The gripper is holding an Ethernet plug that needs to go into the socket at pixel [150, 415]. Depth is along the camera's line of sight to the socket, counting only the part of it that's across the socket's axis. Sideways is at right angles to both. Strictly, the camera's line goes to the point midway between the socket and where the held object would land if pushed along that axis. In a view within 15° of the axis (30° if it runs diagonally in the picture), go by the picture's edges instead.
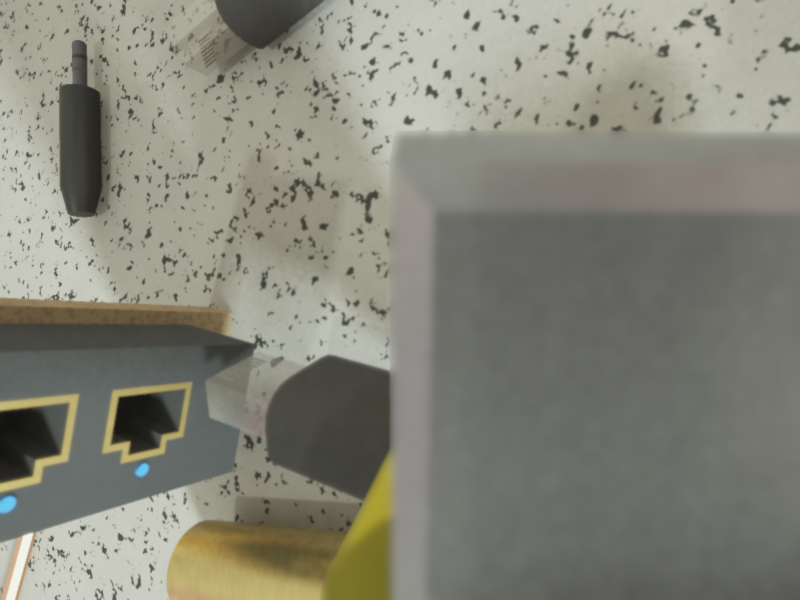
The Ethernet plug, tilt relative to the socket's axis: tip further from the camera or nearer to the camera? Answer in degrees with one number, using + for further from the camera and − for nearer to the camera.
0

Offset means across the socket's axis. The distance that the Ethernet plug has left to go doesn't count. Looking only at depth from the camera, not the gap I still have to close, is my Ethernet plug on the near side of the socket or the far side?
It's on the far side.

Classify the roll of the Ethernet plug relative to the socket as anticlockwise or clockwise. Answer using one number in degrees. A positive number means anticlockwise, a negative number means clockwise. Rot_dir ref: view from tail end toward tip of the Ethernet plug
21

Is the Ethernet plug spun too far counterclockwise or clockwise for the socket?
Counterclockwise

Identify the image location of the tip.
(233, 382)

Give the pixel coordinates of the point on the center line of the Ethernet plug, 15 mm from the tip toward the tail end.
(305, 407)

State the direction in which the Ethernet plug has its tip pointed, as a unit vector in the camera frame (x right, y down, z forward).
[-0.87, -0.17, 0.47]

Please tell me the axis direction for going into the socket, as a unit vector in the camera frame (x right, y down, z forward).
[-0.87, -0.17, 0.47]

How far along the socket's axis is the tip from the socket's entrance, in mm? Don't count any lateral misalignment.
7 mm

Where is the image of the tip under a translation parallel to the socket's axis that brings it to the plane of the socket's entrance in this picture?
(202, 372)

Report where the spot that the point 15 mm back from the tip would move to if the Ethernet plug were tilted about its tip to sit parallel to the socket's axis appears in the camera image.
(305, 407)
